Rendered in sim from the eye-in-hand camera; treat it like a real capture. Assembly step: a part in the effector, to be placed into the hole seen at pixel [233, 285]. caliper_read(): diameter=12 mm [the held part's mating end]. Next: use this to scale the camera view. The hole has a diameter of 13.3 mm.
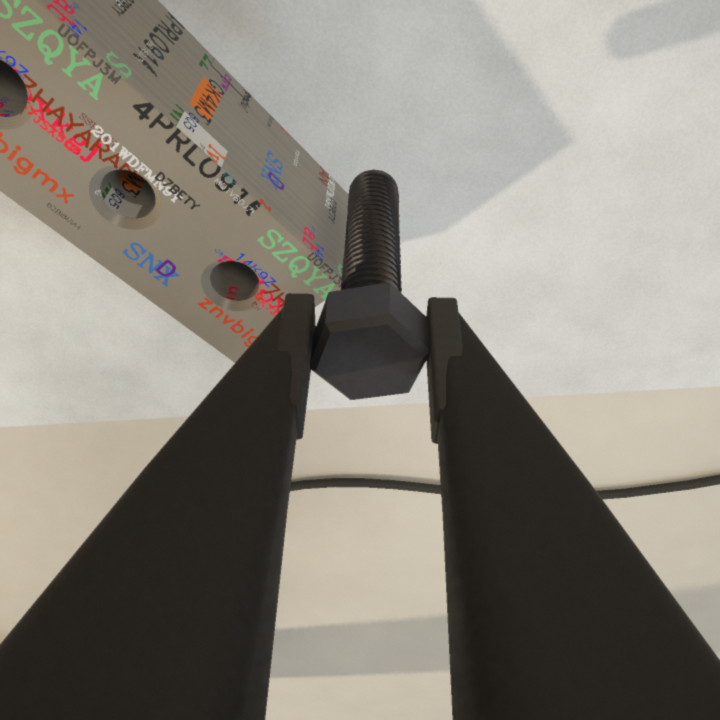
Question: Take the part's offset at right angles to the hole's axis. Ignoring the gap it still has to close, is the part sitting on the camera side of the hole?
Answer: Yes

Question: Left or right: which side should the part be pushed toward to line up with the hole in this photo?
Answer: left

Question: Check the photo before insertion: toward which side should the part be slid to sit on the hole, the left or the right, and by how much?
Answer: The left, 30.4 mm

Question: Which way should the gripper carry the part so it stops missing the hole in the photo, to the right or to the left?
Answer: It should carry it to the left.
